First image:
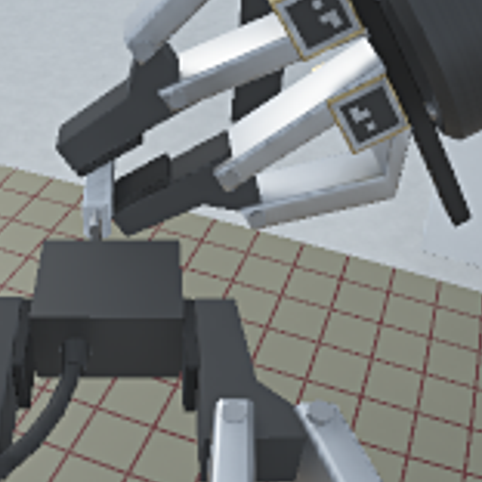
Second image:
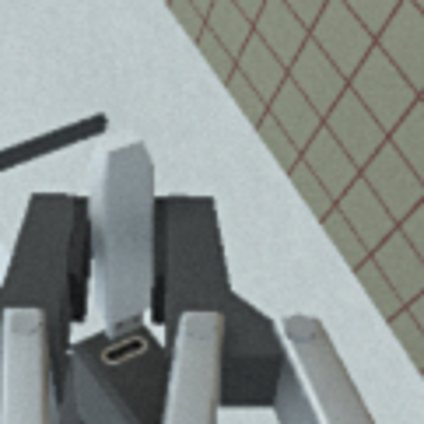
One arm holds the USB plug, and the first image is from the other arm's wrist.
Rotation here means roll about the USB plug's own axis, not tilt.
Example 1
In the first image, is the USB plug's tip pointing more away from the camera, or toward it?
toward
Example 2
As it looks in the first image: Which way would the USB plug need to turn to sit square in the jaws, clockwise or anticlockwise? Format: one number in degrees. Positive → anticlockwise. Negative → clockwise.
+31.0
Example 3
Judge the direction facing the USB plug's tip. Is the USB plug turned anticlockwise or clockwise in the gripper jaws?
clockwise
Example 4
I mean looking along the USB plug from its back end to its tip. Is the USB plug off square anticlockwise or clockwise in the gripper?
anticlockwise
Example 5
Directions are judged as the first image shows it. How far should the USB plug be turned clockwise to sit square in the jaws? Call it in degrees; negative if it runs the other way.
-31.0
